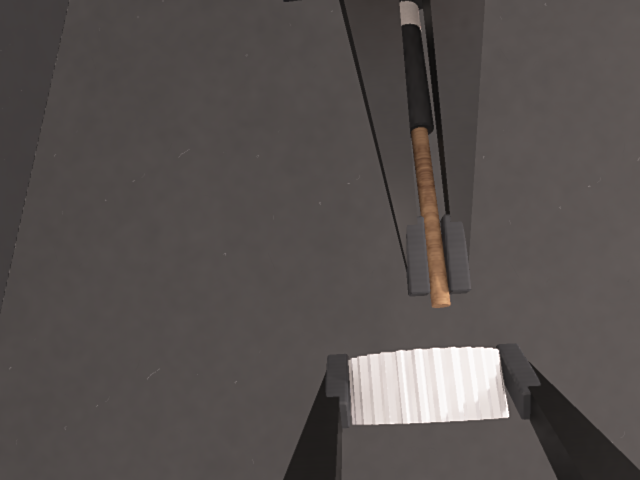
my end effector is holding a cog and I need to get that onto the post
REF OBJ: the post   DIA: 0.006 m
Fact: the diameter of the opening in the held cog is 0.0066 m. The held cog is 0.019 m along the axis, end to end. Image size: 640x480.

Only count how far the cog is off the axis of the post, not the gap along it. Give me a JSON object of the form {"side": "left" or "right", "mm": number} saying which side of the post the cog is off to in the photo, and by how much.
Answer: {"side": "left", "mm": 7.9}
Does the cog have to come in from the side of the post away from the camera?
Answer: No
